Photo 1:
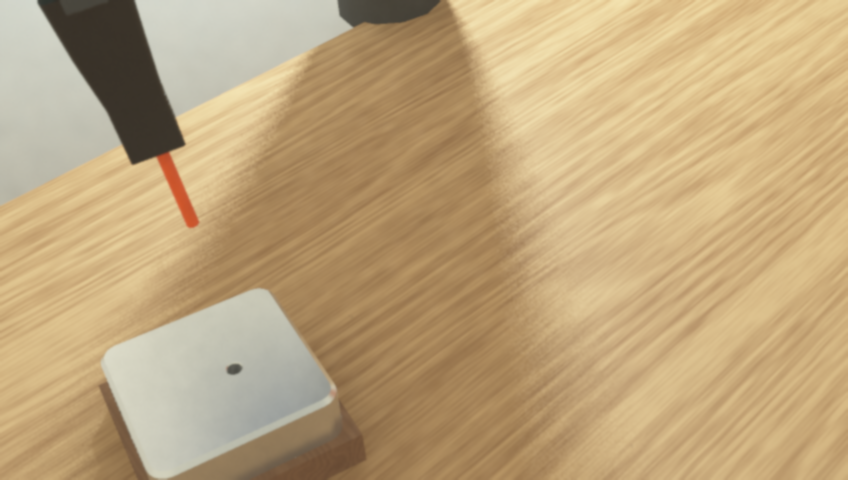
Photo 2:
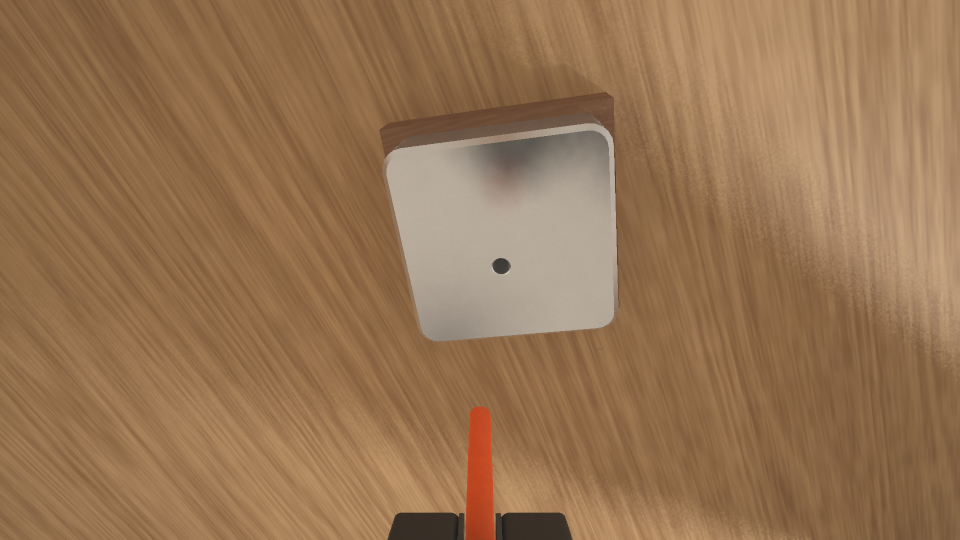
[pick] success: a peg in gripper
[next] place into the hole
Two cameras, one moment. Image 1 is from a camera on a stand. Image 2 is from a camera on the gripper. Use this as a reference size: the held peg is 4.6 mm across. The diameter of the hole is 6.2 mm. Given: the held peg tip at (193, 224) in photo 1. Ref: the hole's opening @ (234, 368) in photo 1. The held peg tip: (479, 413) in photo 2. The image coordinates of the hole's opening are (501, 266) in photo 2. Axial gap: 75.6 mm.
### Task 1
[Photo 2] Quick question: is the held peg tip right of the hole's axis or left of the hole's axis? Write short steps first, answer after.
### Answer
Tip at (479, 413), hole at (501, 266)
Gap along the axis ≈ 75.6 mm
Pushed straight in, it lands at (494, 265)
Its miss has a component of 7.0 px left
Scale that way ≈ 2.83 px/mm
Offset = 7.0 / 2.83 = 2.5 mm
Final answer: left
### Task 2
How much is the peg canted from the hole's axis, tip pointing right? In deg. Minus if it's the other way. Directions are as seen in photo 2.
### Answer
-3
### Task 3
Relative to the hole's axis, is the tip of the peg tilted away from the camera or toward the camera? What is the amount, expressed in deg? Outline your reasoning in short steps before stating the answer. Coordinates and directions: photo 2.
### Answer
If it were straight, the peg would be seen about 42° from end-on
It's seen about 35° from end-on
Its back end leans 42 - 35 = 7° toward the camera, so its tip points away from the camera
Final answer: away, 7 deg
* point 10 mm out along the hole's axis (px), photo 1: (229, 350)
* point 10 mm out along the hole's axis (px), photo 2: (500, 279)
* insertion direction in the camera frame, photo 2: [0.07, -0.43, 0.90]
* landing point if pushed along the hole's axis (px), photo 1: (234, 373)
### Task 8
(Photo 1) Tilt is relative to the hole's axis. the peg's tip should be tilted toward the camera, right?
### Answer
no
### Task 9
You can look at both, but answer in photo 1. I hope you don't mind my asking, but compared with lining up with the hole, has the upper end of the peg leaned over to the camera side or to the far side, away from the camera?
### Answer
Far side
